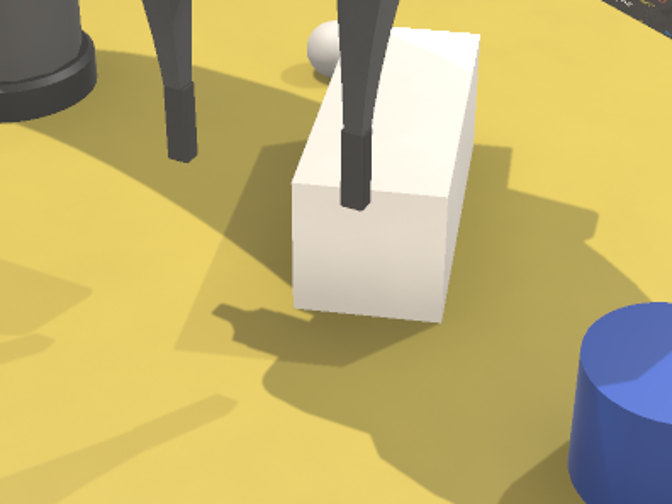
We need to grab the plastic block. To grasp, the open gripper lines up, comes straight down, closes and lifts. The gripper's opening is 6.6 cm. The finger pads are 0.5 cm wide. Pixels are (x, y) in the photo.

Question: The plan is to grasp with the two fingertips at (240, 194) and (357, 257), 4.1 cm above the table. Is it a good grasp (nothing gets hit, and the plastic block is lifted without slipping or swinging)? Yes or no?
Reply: No
